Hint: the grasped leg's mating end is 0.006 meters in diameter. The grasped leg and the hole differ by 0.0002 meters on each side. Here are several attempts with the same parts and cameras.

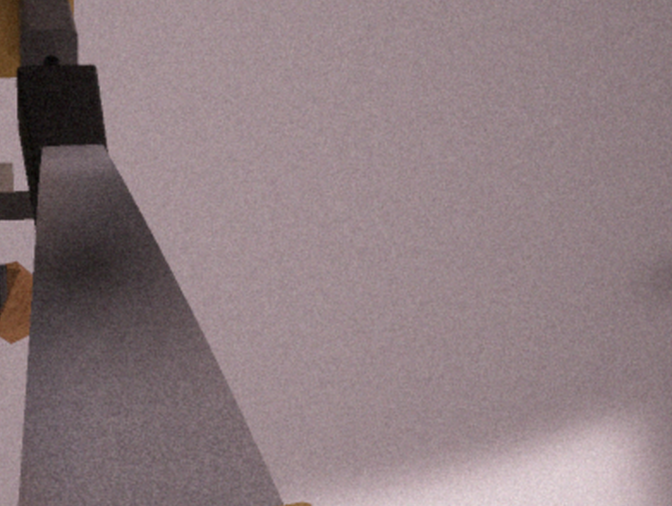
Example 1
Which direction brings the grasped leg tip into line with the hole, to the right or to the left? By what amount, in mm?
Right, 0.1 mm
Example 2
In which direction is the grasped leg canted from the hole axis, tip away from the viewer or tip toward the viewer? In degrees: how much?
0°
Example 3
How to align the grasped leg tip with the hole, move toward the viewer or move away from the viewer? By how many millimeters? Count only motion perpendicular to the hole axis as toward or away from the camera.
0.0 mm
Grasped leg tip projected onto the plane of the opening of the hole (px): (50, 63)
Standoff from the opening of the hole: 4.0 mm

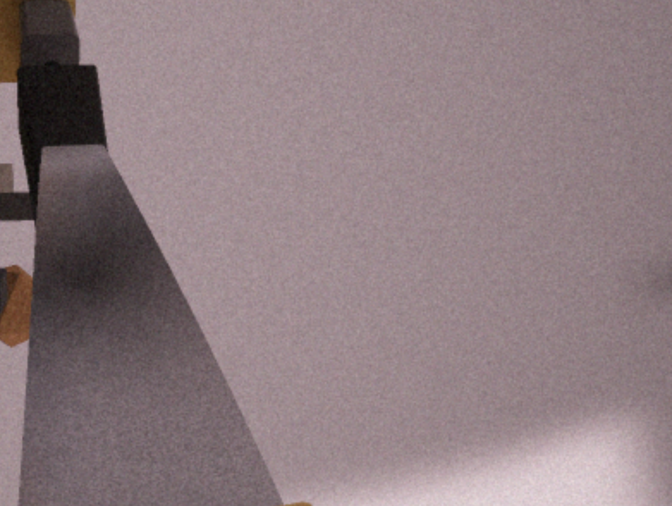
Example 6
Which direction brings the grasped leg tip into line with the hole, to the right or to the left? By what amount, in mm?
0.0 mm
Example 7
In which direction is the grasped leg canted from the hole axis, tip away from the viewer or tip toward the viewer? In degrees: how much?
0°
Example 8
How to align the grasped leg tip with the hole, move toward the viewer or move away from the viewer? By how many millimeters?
0.0 mm
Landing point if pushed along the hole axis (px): (51, 68)
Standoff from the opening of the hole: 0.1 mm

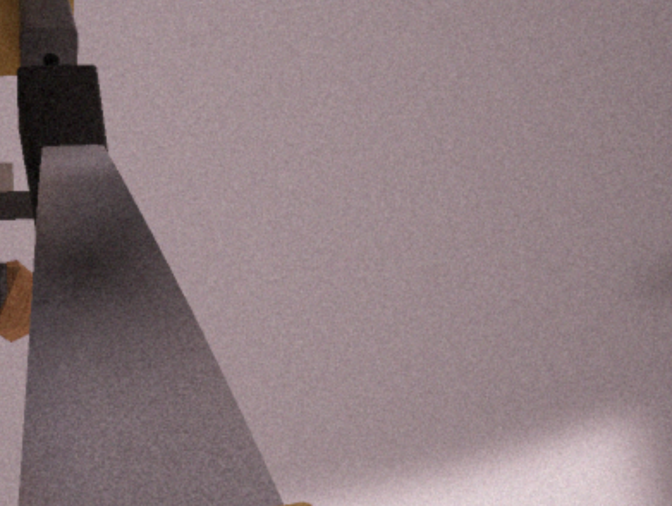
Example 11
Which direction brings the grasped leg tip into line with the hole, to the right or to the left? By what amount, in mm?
0.0 mm
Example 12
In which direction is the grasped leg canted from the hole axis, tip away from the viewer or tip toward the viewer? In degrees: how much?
0°
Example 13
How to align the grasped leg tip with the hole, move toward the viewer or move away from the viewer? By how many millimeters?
0.0 mm
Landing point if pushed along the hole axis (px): (50, 61)
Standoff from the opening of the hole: 5.6 mm
